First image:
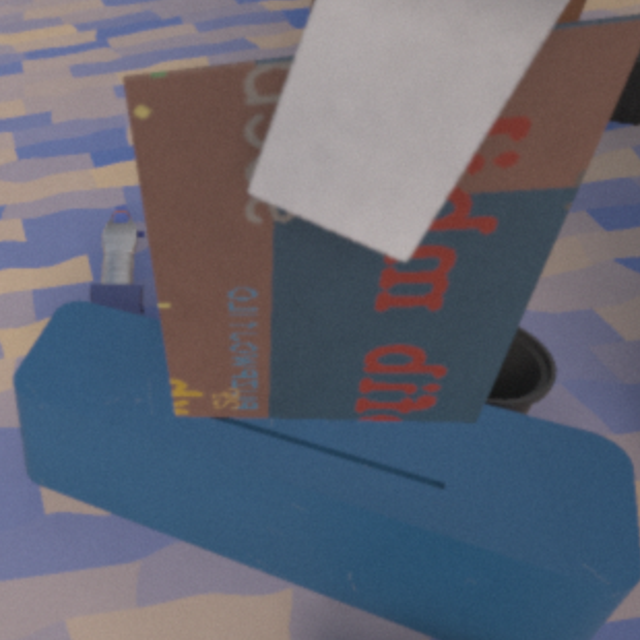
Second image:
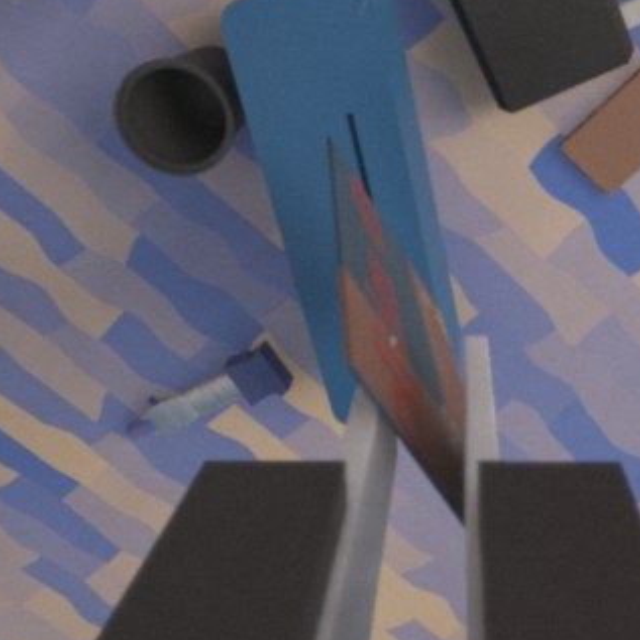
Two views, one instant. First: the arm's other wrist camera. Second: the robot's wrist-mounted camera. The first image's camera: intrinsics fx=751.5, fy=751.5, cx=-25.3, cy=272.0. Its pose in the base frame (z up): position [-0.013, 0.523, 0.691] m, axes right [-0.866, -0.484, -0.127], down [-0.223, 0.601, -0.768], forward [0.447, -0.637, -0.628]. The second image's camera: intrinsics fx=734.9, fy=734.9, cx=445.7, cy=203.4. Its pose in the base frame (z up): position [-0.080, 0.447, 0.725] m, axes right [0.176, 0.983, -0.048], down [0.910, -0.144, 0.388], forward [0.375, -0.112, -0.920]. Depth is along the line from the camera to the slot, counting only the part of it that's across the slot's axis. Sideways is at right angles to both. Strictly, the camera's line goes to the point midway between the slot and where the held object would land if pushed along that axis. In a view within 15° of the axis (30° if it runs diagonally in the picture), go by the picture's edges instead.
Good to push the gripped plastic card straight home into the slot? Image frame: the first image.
Not yet. Tilt the gripped plastic card's tail end 3 deg to the right and 12 deg away from the viewer, pivoting on its leading end. Roll it 17 deg clockwise, as seen from its tail end. Shift the gripped plastic card 2 mm to the left and 6 mm away from the viewer. Then guide it straight in.
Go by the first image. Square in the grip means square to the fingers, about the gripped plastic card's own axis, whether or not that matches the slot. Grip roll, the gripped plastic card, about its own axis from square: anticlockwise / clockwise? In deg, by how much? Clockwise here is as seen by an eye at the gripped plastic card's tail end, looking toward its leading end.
Anticlockwise, 26 deg
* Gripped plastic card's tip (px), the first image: [316, 417]
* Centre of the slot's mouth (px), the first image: [300, 442]
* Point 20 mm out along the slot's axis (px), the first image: [314, 379]
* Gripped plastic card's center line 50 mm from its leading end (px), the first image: [336, 253]
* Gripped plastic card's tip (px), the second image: [387, 229]
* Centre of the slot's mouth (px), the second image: [372, 214]
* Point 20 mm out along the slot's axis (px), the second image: [361, 248]
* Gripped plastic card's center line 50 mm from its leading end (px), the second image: [415, 350]
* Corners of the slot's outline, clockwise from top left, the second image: [346, 116], [353, 115], [396, 302], [390, 303]
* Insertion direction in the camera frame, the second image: [0.05, -0.39, 0.92]
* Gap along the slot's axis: 16 mm
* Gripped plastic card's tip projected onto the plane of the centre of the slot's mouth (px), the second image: [394, 203]
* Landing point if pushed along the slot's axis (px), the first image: [304, 467]
